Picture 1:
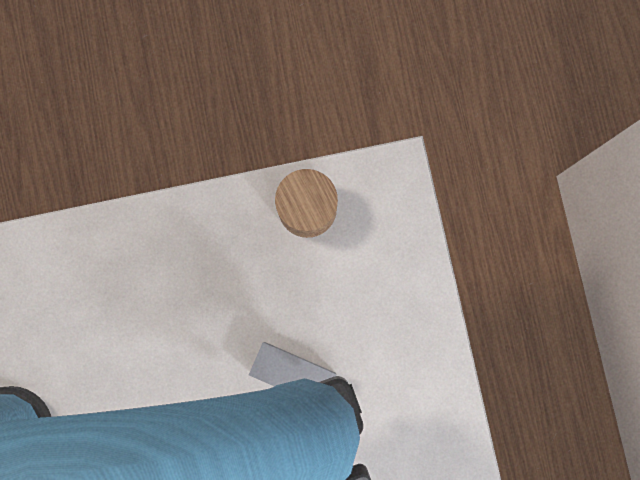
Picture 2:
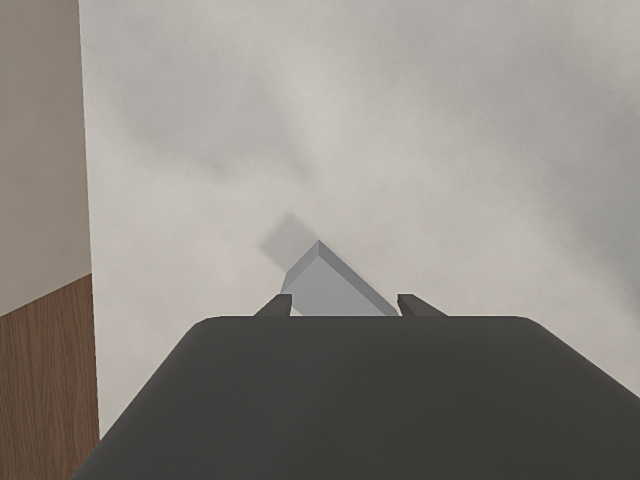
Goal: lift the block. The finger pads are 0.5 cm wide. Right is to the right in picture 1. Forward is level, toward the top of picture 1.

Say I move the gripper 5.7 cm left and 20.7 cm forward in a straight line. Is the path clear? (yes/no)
yes
